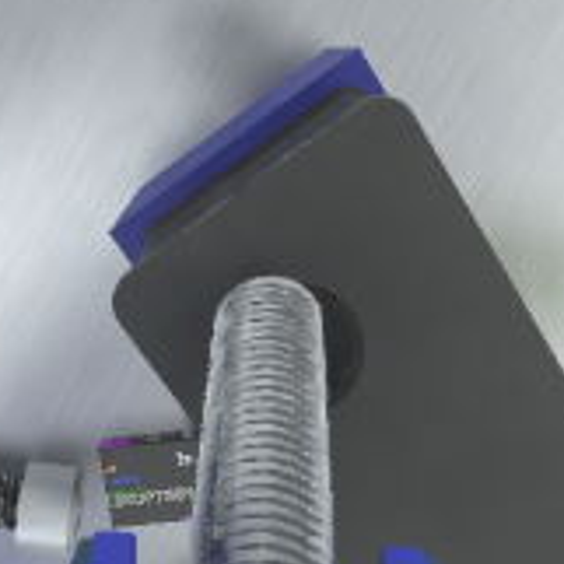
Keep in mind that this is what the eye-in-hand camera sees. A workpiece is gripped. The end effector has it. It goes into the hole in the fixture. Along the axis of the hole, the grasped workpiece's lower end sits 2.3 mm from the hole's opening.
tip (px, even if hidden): [269, 324]
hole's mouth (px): [297, 352]
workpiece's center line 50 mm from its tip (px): [264, 480]
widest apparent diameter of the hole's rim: 115 px
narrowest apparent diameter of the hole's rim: 112 px
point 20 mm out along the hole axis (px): [302, 381]
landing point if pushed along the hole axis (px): [269, 321]

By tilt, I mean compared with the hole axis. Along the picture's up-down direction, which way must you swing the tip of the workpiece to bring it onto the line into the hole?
Downward

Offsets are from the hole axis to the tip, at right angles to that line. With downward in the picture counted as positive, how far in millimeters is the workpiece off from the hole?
-5.8 mm

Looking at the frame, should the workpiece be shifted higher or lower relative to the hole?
Lower

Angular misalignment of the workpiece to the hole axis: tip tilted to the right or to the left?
right

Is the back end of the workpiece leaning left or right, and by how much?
Left, 2°
